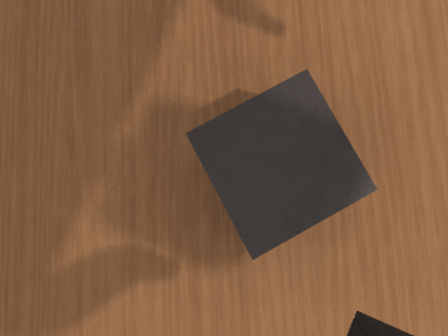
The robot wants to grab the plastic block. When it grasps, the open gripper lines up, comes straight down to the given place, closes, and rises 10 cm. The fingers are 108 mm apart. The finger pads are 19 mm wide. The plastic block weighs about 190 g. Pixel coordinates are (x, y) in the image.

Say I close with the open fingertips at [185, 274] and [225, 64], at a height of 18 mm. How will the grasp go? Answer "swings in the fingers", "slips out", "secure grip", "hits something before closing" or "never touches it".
slips out
